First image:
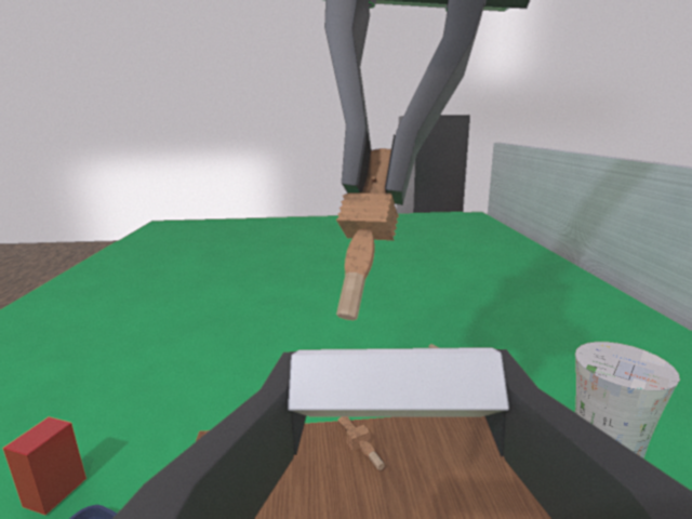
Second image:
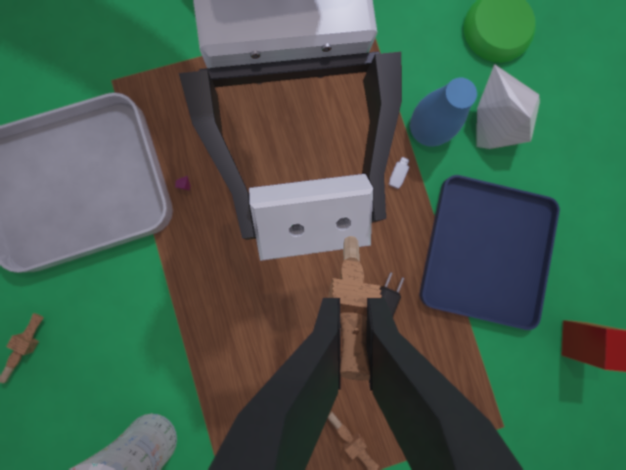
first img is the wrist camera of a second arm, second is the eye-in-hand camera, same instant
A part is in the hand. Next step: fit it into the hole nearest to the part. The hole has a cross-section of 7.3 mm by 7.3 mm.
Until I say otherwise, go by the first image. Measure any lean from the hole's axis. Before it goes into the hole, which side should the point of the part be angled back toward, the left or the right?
It should be angled back toward the right.
